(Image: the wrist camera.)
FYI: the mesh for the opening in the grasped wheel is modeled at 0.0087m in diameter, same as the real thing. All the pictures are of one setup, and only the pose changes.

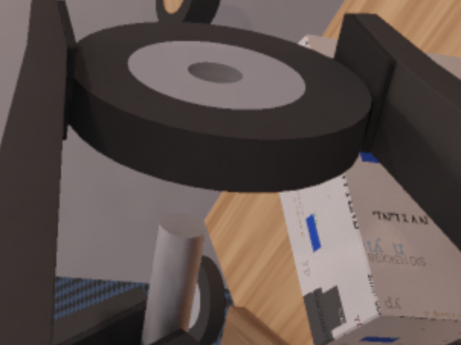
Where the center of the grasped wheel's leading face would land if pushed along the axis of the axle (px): [190, 216]

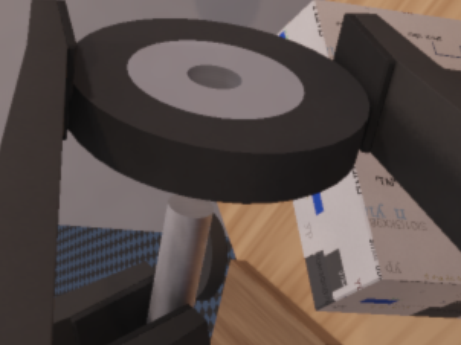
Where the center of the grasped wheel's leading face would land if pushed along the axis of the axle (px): [190, 204]
